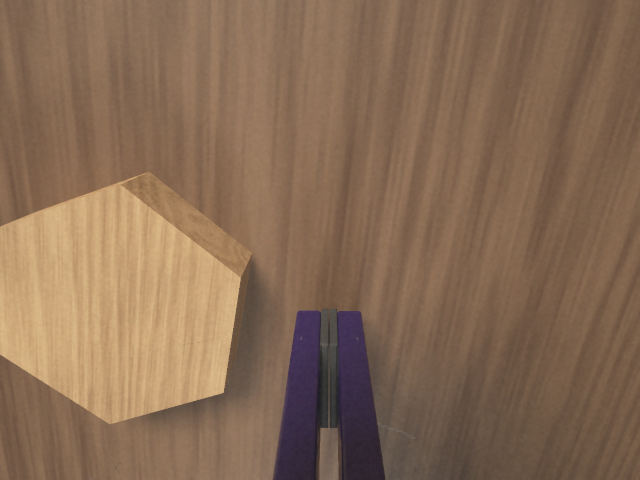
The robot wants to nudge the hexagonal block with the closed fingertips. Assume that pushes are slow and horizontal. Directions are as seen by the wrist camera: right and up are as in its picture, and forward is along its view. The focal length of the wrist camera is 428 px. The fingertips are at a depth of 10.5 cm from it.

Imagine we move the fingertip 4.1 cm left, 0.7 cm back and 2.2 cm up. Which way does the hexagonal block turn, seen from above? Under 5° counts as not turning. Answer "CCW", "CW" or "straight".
CCW
